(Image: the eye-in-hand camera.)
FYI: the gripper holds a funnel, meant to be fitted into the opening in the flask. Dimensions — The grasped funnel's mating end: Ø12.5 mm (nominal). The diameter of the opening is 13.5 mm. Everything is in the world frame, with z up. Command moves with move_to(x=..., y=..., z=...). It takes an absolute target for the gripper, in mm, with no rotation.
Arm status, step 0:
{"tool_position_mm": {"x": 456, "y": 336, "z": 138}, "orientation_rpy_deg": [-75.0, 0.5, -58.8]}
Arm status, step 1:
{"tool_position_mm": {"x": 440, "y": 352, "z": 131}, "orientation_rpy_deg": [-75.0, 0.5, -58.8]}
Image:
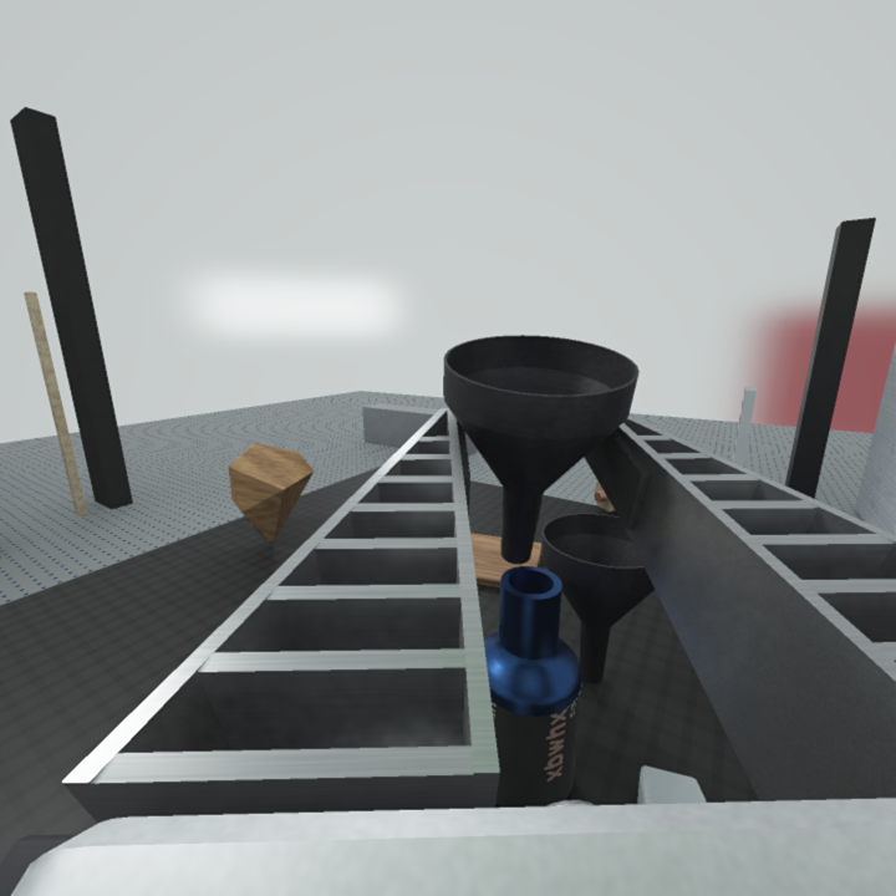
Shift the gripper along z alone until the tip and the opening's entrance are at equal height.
move_to(x=440, y=352, z=130)
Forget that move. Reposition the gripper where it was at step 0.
move_to(x=456, y=336, z=138)
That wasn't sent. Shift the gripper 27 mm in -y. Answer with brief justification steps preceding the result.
Now at {"x": 440, "y": 352, "z": 131}
Move by {"x": 0, "y": -27, "z": 0}
x: 440 + 0 = 440
y: 352 - 27 = 325
z: 131 + 0 = 131
Answer: move_to(x=440, y=325, z=131)
